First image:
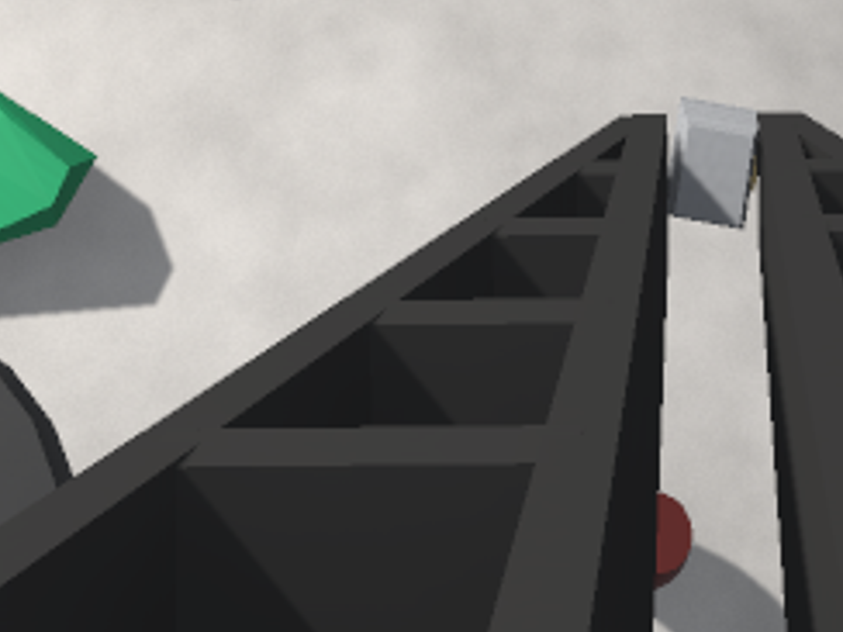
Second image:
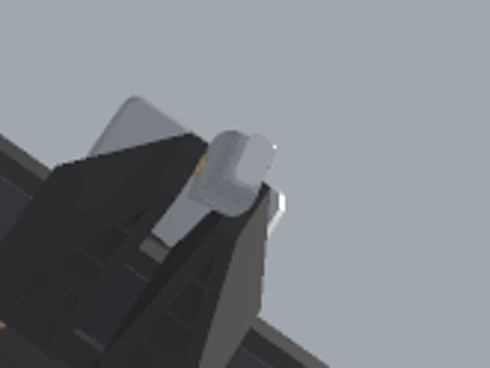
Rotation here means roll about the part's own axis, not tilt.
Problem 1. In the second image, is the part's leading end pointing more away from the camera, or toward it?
toward
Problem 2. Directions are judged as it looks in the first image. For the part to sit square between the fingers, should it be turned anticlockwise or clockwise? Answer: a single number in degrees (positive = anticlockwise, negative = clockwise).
11
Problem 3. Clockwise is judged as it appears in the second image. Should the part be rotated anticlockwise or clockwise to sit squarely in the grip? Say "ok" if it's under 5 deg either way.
clockwise
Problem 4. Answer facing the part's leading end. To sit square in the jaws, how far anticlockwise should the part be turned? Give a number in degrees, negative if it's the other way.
-11
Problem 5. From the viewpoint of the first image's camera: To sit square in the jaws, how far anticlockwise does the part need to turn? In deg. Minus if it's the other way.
11
